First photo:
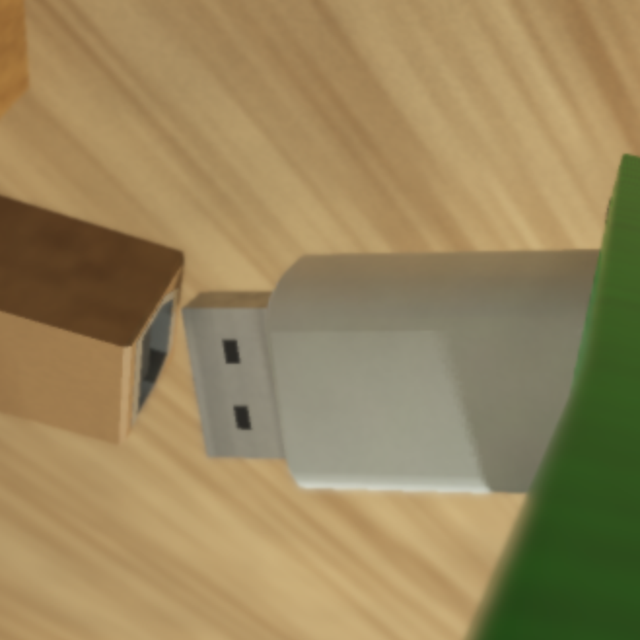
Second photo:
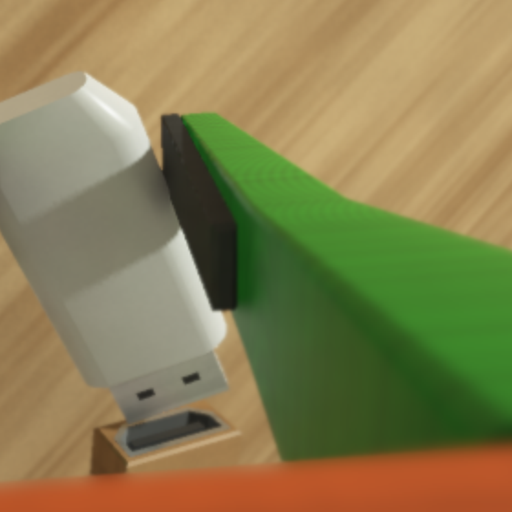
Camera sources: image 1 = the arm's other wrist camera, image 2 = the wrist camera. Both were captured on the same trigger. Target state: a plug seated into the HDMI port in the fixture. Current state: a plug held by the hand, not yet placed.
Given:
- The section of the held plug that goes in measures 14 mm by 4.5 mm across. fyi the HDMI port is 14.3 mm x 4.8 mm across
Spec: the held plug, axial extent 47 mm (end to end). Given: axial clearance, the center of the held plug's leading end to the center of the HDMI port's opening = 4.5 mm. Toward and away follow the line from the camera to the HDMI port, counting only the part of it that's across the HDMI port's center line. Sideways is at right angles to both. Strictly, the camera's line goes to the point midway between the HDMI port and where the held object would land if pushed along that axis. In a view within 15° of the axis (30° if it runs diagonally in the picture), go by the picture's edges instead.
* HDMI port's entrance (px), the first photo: [155, 351]
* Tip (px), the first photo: [207, 367]
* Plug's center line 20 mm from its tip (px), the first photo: [421, 368]
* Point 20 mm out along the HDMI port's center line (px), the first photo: [376, 417]
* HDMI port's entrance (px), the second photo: [168, 428]
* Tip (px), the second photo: [176, 396]
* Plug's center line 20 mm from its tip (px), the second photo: [122, 285]
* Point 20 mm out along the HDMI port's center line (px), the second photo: [183, 292]
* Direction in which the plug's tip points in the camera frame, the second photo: [0.39, 0.80, 0.46]
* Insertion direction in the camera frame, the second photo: [-0.06, 0.95, 0.30]
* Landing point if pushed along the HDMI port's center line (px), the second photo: [172, 425]
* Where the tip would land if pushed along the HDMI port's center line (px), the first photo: [157, 352]
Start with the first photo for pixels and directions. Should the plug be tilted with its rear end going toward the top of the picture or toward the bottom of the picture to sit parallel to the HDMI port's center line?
Down
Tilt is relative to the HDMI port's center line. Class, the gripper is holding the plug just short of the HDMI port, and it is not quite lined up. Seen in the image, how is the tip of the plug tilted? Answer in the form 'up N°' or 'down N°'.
down 12°
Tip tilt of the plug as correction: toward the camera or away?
As correction, the tip should be tilted 26° toward the camera.
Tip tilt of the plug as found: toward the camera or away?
As found, the tip is tilted 26° away from the camera.
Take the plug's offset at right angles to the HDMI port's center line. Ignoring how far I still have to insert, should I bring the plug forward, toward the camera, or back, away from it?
I should bring it forward.
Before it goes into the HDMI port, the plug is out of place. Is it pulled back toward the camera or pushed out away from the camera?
Pushed out
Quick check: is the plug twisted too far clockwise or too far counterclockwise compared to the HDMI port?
clockwise
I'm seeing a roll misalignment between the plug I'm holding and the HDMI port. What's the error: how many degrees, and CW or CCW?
26° CW
